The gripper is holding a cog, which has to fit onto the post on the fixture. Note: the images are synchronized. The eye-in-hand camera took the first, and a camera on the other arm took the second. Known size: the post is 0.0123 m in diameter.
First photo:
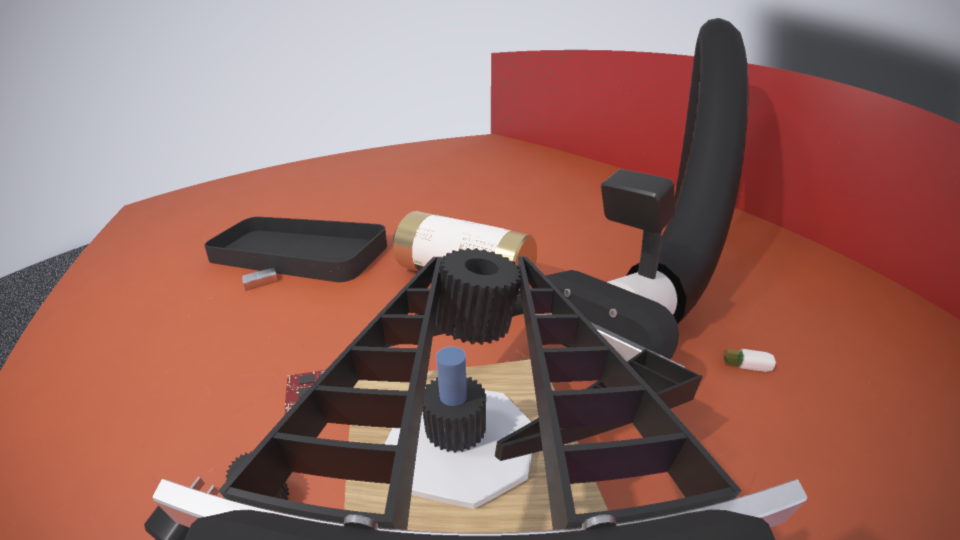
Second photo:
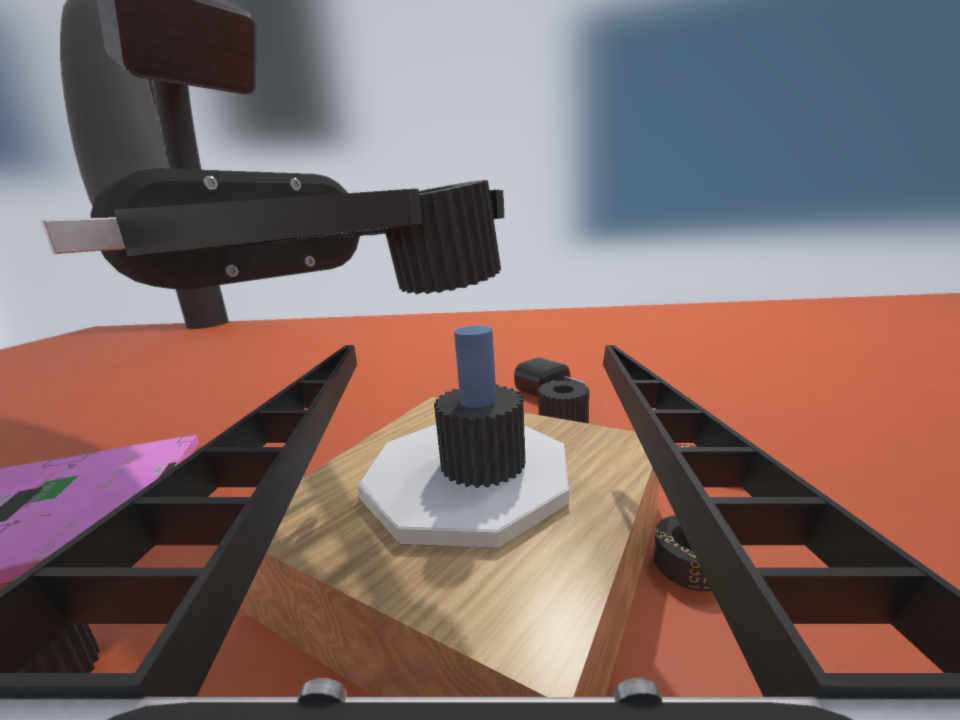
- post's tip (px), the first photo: (450, 355)
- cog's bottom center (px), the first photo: (472, 320)
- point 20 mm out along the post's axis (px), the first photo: (448, 316)
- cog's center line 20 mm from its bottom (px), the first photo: (480, 275)
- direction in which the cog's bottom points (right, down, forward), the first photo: [-0.16, 0.87, 0.47]
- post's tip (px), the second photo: (473, 330)
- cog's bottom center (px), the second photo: (450, 277)
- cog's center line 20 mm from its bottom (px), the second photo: (435, 205)
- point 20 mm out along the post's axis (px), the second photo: (468, 266)
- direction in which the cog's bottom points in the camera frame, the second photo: [0.17, 0.90, 0.41]
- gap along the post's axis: 17.8 mm
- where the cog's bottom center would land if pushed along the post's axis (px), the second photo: (455, 336)
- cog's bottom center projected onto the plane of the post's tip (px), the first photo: (472, 355)

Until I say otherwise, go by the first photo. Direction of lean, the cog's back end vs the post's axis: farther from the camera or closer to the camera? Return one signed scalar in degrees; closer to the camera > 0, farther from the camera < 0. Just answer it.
1

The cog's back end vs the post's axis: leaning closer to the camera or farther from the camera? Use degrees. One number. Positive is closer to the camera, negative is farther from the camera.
1

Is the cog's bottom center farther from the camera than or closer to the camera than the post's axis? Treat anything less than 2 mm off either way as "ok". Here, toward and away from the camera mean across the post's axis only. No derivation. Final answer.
ok

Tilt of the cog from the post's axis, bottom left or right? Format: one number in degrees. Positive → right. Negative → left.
-9

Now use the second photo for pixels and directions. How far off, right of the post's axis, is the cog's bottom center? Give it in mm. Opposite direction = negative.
-5.6

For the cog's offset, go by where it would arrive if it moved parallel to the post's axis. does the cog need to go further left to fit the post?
no
